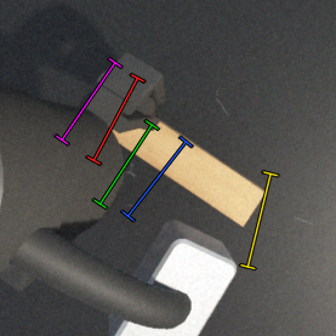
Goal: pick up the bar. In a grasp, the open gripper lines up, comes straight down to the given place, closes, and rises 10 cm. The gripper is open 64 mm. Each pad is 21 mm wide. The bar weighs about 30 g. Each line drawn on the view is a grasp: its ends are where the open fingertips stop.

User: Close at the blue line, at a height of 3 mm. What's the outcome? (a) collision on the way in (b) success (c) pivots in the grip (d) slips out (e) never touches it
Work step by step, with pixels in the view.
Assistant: Open fingertips: [128, 216] and [185, 141]
Way in: a finger hits the bar at [171, 132].
Answer: a
